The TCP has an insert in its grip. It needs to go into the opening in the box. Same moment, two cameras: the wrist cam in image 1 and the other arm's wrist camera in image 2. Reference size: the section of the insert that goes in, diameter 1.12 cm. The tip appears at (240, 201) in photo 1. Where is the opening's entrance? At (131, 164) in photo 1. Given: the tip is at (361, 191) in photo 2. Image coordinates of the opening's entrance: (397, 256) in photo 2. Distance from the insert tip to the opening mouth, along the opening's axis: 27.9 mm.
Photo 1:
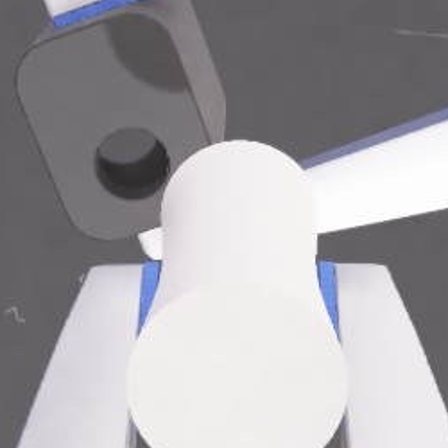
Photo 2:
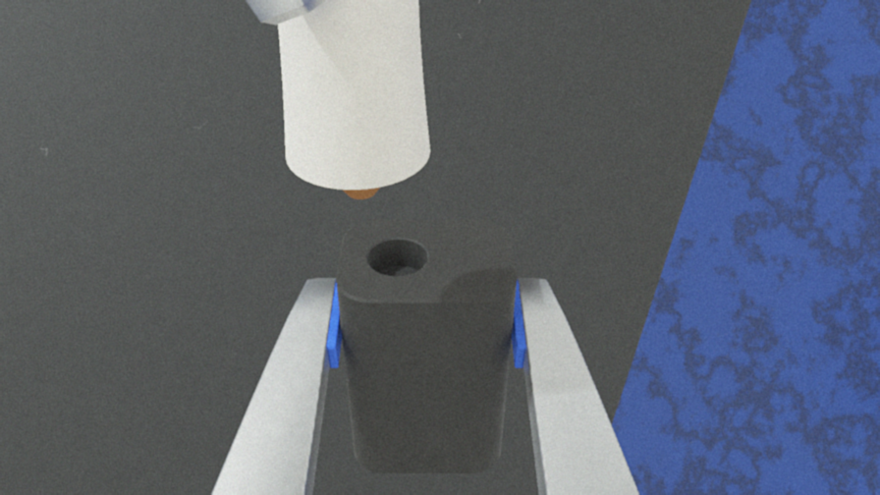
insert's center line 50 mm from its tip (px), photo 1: (238, 329)
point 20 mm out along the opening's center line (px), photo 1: (120, 198)
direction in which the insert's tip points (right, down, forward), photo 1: [-0.02, -0.31, 0.95]
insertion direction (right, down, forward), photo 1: [-0.02, -0.31, 0.95]
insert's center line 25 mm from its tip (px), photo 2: (351, 46)
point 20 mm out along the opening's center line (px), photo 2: (394, 174)
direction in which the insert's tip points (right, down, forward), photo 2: [0.00, 0.79, 0.61]
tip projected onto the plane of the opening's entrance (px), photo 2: (370, 314)
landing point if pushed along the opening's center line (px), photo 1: (240, 154)
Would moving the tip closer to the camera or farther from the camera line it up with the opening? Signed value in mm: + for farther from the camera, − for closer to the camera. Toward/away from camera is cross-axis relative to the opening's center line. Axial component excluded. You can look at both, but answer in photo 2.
+17.8
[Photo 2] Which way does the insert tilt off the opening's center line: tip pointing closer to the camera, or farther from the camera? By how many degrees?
0°
